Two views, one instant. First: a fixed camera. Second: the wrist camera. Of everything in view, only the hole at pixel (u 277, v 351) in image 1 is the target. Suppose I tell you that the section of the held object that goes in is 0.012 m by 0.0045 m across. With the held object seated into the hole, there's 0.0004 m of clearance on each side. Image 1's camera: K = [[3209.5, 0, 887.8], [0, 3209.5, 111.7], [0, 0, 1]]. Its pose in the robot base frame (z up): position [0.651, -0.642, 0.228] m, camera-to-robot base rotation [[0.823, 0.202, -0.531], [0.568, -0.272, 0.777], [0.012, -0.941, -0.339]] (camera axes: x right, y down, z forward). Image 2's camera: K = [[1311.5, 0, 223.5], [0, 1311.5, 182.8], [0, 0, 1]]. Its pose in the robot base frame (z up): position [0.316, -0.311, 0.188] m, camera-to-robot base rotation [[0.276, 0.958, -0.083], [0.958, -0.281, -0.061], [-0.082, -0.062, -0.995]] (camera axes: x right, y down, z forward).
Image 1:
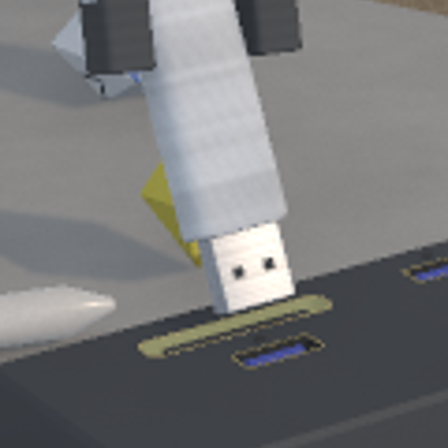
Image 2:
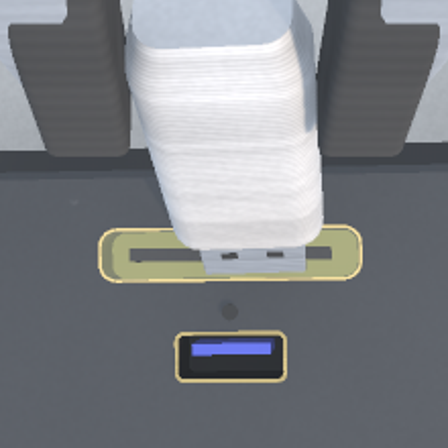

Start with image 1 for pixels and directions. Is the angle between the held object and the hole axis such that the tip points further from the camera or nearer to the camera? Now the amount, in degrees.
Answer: Nearer, 20°

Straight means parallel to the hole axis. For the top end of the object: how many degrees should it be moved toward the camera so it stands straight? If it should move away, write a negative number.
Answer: +20°

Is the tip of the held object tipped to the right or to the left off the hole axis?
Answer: Right

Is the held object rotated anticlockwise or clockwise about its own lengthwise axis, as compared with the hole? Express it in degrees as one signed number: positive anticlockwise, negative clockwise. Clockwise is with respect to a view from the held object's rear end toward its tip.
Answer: 1

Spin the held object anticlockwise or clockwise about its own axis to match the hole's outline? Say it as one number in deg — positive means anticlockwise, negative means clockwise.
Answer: -1

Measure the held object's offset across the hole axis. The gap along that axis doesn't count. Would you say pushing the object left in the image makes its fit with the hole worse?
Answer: Yes

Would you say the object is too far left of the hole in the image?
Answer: Yes

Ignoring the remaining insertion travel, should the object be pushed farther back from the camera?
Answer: No.
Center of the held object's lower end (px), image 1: (256, 304)
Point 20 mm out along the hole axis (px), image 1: (270, 229)
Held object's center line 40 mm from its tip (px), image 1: (191, 54)
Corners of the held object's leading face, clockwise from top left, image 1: (215, 315), (283, 296), (296, 294), (228, 313)
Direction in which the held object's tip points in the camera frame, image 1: [0.24, 0.97, 0.05]
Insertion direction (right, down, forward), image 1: [-0.01, 0.94, 0.34]
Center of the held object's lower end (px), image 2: (255, 256)
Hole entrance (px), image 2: (230, 356)
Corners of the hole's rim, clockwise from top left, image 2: (178, 335), (283, 334), (283, 378), (178, 379)
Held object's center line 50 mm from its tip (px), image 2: (215, 31)
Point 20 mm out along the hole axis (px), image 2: (216, 370)
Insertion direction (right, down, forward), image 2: [0.08, 0.06, 0.99]
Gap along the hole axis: 2.7 mm
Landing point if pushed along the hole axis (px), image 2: (256, 256)
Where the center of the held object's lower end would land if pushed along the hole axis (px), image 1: (257, 320)
